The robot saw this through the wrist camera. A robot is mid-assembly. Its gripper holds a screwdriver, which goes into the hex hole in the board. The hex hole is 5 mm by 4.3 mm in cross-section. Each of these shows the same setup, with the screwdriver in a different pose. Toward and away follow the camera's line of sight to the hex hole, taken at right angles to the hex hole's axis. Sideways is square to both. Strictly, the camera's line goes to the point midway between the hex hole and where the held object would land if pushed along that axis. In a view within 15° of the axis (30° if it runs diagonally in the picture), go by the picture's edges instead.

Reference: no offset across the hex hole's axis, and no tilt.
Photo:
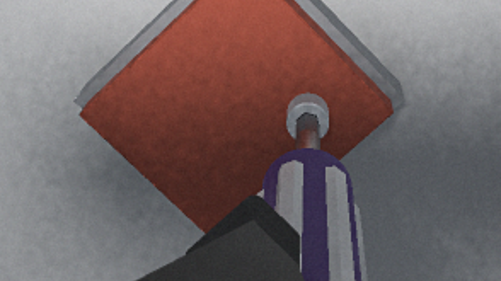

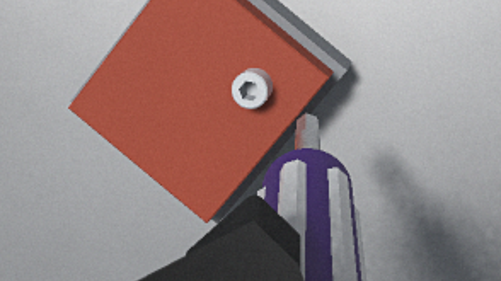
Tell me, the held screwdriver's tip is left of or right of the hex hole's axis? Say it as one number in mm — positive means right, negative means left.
+18
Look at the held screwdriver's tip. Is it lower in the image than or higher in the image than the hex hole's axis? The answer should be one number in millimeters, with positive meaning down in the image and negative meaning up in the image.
+1
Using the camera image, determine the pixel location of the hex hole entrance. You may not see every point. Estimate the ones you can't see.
[249, 90]
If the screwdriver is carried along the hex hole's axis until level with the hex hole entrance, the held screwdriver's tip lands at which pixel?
[327, 96]
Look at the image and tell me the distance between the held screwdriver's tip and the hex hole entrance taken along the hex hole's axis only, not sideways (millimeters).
29 mm

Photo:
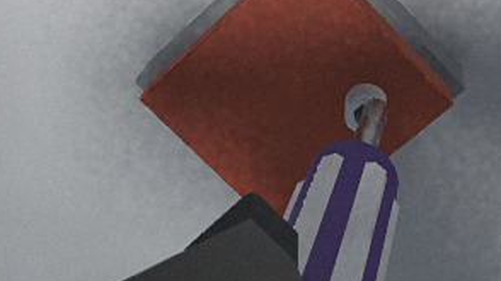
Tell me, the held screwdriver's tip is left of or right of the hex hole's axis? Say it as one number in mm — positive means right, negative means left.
+2
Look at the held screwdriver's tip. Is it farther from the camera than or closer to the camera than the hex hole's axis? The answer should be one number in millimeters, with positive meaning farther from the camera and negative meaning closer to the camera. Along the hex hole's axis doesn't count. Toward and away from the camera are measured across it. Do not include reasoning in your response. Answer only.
-2
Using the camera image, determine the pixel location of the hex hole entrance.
[365, 115]
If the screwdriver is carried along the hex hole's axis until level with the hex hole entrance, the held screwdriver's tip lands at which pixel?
[376, 107]
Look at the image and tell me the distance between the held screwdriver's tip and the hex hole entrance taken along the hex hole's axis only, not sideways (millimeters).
0 mm

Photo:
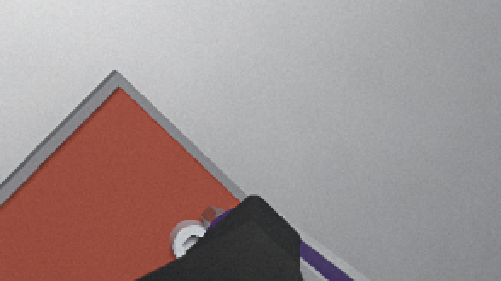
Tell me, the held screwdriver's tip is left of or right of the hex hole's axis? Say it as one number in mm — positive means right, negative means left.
+3
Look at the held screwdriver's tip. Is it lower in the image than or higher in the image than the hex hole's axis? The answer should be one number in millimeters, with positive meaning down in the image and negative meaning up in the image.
-6
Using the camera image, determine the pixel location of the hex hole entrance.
[194, 246]
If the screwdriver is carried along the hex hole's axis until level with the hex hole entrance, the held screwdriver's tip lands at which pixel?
[211, 215]
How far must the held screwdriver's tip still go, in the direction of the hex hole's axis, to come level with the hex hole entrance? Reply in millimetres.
Unclear when looking along the axis: about 0 to 16 mm. A side view would settle it.

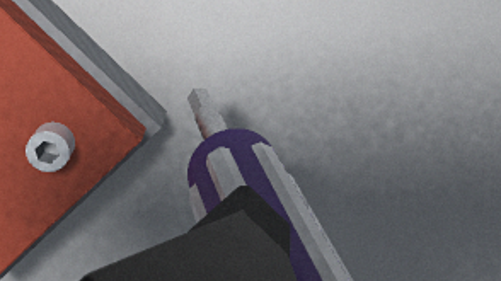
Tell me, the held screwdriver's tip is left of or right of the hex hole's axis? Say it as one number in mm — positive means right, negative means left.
+22
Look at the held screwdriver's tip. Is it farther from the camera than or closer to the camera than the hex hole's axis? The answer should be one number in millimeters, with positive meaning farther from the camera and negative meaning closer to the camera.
-24
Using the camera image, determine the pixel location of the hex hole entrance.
[47, 152]
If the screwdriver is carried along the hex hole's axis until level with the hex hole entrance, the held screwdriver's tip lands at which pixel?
[199, 94]
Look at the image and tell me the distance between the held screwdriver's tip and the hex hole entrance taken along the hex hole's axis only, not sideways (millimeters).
2 mm

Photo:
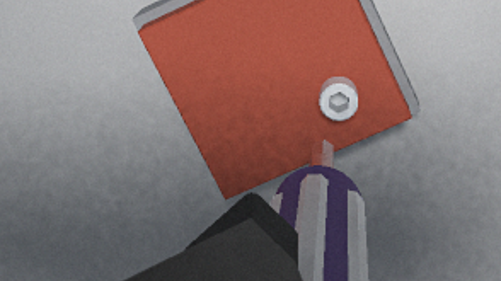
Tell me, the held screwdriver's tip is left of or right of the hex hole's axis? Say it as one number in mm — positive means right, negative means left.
-4
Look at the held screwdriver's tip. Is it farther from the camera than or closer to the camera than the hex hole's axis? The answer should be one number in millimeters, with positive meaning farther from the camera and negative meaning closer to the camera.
+4
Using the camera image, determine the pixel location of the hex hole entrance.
[338, 102]
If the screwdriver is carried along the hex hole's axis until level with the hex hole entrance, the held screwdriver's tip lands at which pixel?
[323, 118]
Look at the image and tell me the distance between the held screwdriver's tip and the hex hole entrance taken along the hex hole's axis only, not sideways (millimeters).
21 mm

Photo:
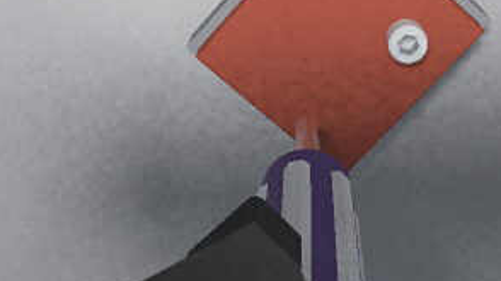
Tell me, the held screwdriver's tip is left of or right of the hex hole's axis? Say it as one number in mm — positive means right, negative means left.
-23
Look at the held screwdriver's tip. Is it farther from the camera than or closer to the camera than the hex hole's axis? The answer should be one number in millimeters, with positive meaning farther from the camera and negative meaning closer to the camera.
+7
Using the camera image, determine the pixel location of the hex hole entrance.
[408, 45]
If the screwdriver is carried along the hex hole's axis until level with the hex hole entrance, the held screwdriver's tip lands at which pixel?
[306, 93]
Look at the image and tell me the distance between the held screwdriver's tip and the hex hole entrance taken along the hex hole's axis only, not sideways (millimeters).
21 mm
